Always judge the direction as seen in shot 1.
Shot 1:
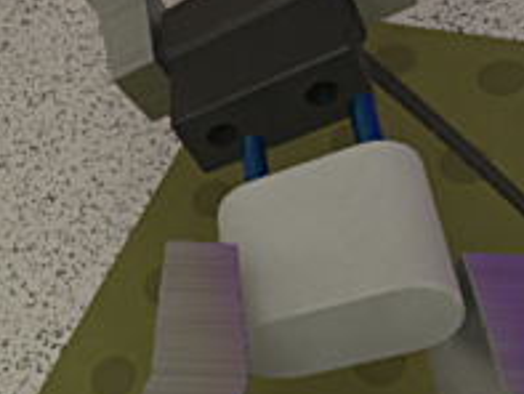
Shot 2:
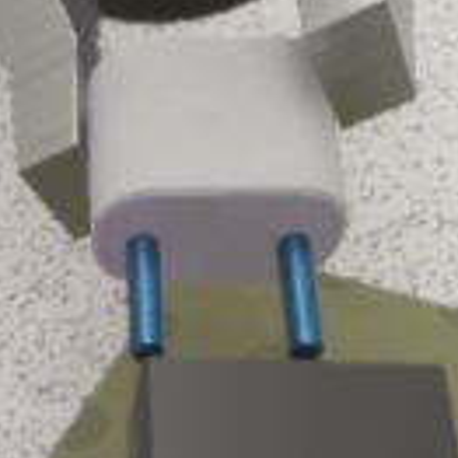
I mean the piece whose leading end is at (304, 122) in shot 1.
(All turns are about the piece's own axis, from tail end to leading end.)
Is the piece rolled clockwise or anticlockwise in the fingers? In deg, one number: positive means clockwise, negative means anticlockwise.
-31
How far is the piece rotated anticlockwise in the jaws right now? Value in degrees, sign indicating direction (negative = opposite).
31
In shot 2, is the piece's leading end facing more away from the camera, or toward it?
Toward
